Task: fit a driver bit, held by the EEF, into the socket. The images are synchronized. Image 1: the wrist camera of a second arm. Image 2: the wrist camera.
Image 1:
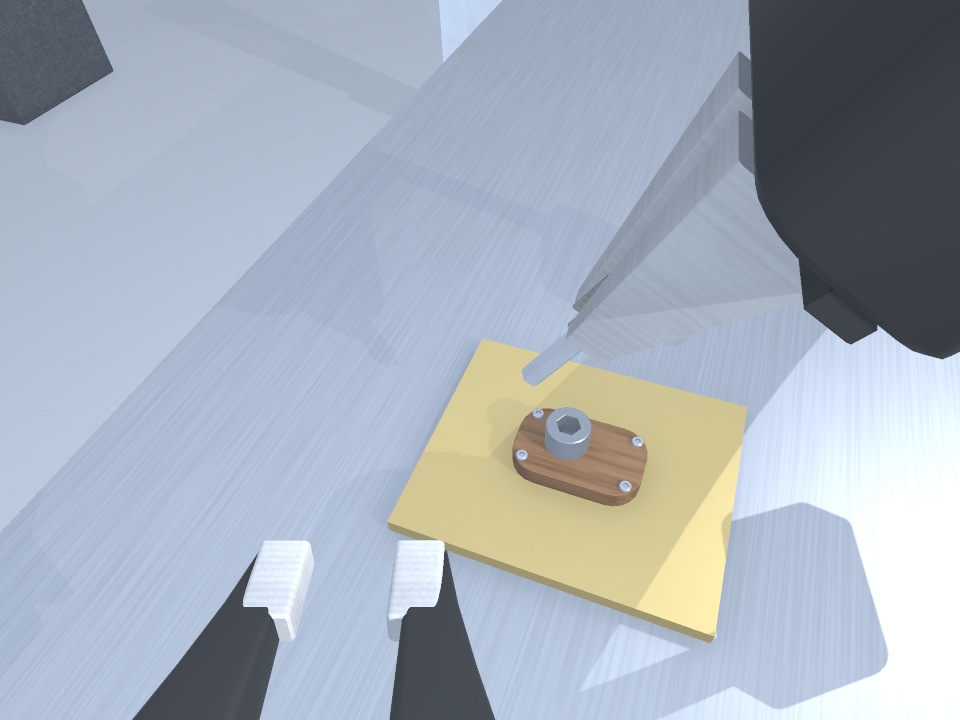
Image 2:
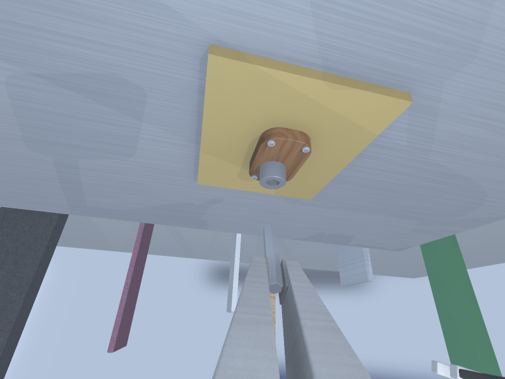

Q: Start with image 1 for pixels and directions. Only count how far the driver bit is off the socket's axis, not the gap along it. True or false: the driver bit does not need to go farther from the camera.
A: True
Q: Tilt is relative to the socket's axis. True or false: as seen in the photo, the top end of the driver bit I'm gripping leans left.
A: False
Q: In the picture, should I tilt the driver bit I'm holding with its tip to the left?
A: No
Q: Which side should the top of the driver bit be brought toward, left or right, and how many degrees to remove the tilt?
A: Left, 34°
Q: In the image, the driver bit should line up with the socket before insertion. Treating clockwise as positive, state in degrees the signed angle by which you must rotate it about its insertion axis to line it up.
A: +5°
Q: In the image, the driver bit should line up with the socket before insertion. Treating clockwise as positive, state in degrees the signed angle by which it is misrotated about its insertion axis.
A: -5°
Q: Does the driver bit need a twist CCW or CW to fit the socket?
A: It needs a 5° twist CW.
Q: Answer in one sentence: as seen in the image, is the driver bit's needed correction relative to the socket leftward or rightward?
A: Its needed correction is rightward.
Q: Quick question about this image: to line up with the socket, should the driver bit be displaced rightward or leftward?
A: It should be displaced rightward.
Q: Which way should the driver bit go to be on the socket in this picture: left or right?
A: right
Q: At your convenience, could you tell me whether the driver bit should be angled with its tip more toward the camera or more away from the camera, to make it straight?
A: Toward
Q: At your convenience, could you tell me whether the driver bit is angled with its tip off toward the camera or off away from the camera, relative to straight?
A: Away
